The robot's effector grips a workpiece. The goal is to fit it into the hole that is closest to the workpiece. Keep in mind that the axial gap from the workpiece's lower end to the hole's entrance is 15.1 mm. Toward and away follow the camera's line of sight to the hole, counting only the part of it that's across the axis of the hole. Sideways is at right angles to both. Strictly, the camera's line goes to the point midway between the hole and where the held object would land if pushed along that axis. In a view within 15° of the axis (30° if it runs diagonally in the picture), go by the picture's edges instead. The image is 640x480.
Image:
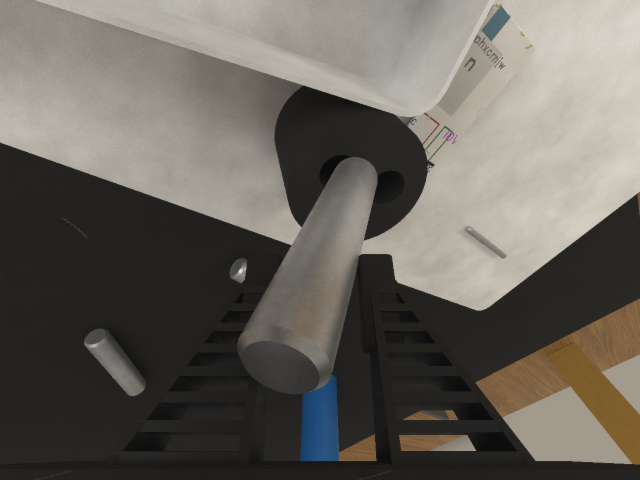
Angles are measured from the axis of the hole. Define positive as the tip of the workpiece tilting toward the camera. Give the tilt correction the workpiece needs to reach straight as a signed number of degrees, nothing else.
19
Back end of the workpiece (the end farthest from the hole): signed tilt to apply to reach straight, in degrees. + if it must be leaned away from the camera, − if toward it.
19°
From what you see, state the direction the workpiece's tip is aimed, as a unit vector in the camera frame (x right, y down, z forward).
[0.24, -0.53, 0.81]
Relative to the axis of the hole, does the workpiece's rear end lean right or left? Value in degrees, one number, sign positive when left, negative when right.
19
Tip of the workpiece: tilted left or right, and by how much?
Right by 19°
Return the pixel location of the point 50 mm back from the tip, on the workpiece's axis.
(331, 239)
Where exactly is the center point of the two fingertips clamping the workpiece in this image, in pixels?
(320, 259)
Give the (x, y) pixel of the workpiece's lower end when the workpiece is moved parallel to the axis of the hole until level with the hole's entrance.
(346, 161)
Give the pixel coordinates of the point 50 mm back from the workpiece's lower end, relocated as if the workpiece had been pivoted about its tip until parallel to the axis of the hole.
(401, 256)
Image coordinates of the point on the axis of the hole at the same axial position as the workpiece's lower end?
(347, 190)
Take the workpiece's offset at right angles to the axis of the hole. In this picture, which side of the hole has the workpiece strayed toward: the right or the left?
It has strayed toward the right.
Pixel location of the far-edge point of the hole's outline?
(347, 188)
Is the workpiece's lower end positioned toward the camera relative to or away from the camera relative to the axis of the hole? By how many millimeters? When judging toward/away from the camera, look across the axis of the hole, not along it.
toward, 4.1 mm
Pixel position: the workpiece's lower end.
(355, 177)
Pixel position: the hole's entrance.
(339, 174)
